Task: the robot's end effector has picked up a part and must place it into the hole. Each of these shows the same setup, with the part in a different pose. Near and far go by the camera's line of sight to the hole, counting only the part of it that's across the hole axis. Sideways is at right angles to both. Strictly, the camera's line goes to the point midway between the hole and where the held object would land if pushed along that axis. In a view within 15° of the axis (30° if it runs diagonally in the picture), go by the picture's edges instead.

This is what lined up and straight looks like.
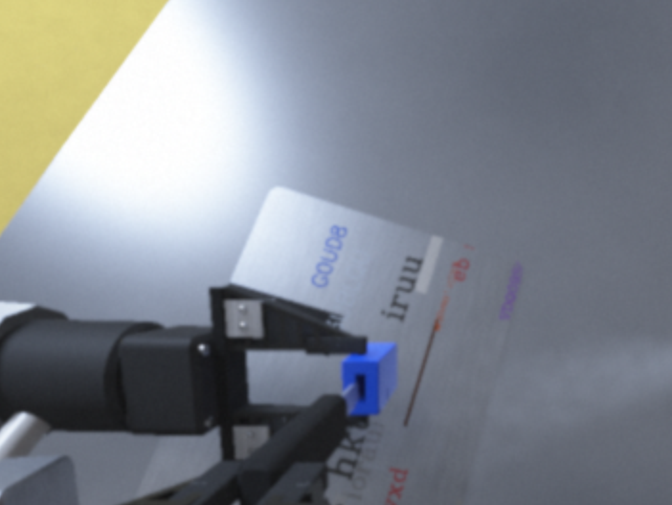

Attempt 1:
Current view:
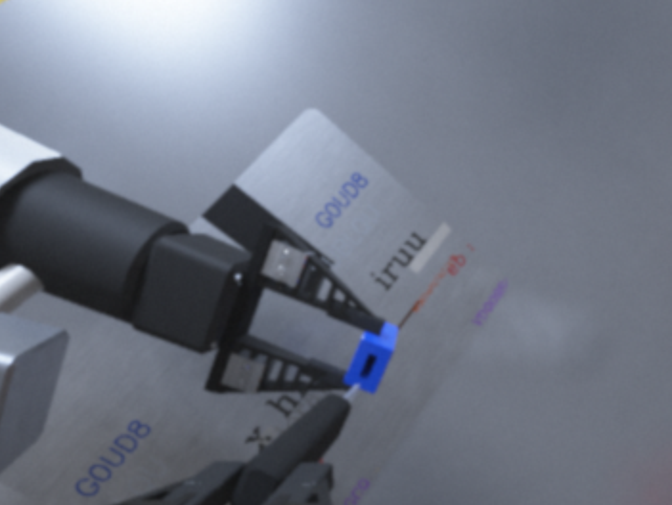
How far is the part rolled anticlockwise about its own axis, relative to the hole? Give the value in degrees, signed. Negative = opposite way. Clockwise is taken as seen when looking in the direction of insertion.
-1
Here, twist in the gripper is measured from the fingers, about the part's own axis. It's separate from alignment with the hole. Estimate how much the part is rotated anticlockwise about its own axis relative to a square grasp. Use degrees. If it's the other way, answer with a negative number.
-24
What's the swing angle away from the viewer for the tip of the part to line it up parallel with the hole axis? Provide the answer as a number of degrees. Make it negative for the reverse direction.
-3
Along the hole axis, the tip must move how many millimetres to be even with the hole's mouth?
Unclear from this far: probably 6 to 30 mm. A closer look would settle it.
